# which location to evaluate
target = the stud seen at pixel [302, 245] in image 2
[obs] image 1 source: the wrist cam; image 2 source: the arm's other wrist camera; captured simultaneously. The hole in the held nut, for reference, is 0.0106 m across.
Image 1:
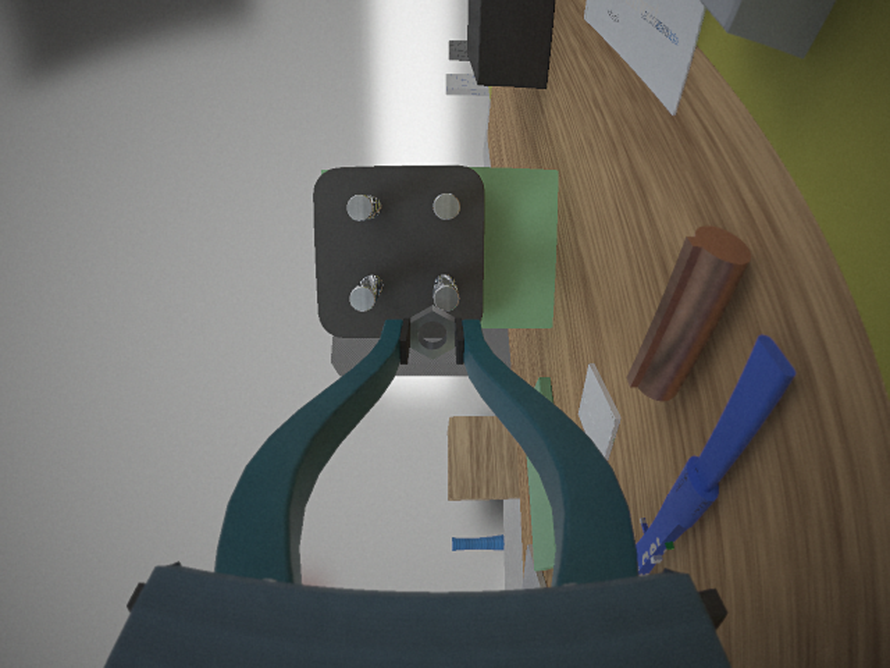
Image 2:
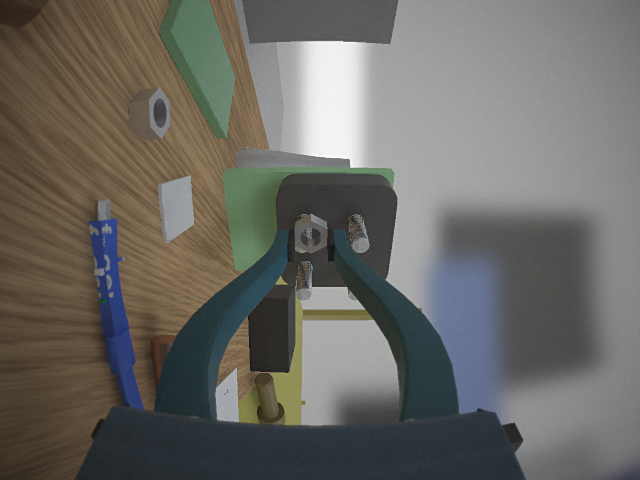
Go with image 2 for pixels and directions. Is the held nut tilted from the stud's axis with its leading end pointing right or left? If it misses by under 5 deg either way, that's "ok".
ok
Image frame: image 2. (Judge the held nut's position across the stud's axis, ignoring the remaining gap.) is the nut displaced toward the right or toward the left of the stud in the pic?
toward the right
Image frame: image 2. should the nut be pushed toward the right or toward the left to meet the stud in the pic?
toward the left
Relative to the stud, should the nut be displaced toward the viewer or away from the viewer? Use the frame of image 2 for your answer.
Away from the viewer
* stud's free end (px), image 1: (446, 298)
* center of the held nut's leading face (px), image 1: (432, 328)
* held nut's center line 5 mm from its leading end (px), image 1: (432, 332)
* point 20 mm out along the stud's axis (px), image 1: (448, 310)
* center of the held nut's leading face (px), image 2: (311, 229)
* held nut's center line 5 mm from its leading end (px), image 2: (311, 234)
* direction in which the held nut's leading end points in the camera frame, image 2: [0.00, -0.47, 0.88]
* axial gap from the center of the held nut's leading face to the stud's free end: 2 mm
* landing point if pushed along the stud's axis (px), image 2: (311, 227)
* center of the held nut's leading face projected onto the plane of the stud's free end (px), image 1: (432, 327)
